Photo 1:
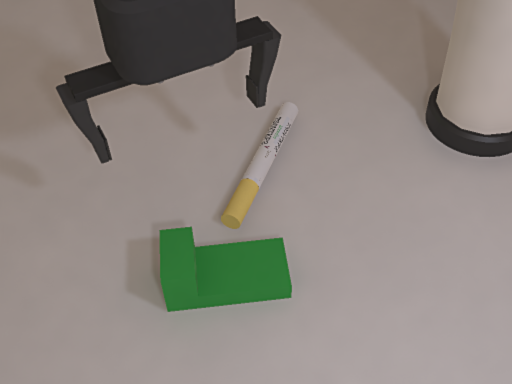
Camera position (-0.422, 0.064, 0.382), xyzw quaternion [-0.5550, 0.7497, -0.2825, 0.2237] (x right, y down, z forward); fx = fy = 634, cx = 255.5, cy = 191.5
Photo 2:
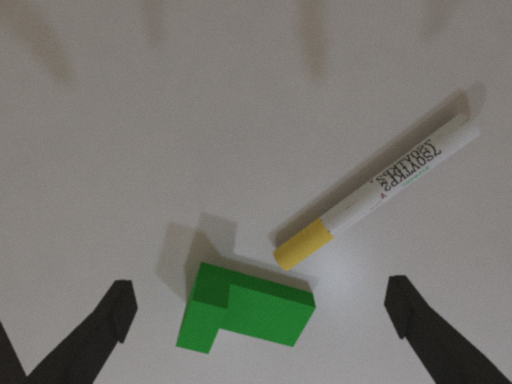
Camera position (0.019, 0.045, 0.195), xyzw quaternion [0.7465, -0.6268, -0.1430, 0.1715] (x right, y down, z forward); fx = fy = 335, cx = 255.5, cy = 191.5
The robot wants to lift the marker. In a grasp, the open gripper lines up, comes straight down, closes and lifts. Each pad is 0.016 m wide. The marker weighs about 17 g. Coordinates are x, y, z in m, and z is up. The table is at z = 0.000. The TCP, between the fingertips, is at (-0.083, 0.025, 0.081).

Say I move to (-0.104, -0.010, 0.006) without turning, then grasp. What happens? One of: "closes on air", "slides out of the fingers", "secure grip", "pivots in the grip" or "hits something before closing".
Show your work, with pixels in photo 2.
Open fingertips: (223, 245) and (386, 243)
Their height above the table: 0.006 m
Way in: clear.
The fingers overlap it by 0.010 m from their tips.
Width at the pads: 0.038 m
Once gripped, the pads press on it head-on.
Weight: about 17 g
Center of mass: (365, 199), 0.053 m horizontally from the middle of where it's gripped
The pads can hold that.
Answer: secure grip
